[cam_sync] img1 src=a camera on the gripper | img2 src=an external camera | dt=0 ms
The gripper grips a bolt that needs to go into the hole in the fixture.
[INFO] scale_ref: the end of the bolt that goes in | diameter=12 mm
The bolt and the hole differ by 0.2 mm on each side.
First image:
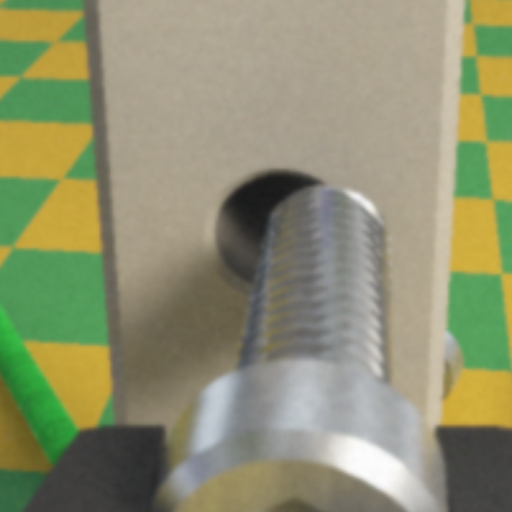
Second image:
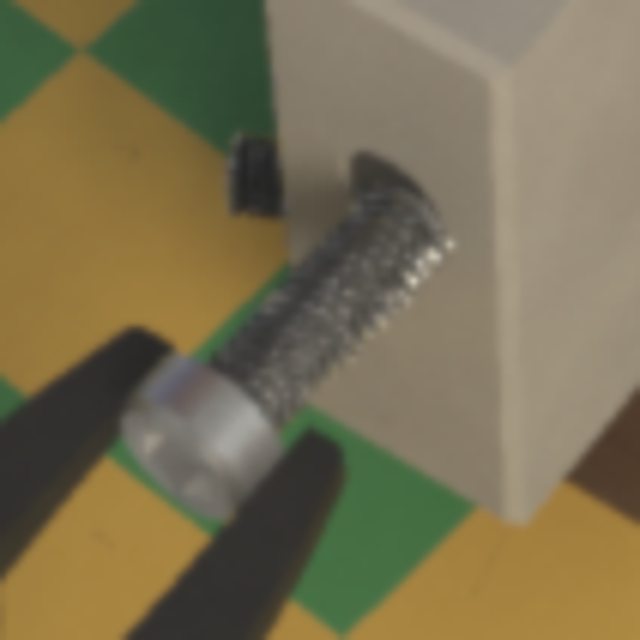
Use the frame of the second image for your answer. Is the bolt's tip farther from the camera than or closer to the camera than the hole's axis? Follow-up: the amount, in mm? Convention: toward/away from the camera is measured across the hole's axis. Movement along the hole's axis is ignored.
Closer, 2.2 mm

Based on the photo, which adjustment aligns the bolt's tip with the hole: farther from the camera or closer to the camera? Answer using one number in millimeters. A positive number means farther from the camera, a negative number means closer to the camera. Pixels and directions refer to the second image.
+2.2

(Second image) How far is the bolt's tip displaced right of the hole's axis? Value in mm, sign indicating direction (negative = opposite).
+3.8

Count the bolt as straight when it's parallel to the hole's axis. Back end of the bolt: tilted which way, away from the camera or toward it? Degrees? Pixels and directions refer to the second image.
Away from the camera, 2°
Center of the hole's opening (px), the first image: (279, 237)
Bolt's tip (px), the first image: (326, 239)
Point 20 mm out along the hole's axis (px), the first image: (275, 359)
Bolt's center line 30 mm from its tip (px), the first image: (306, 450)
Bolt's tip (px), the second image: (413, 221)
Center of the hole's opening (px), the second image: (389, 196)
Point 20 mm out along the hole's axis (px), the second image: (284, 320)
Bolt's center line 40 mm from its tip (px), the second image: (181, 461)
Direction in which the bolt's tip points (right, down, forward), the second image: [0.65, -0.70, 0.28]
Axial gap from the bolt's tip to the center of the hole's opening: 1.4 mm
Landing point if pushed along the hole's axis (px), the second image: (420, 212)
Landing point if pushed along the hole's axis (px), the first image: (326, 232)
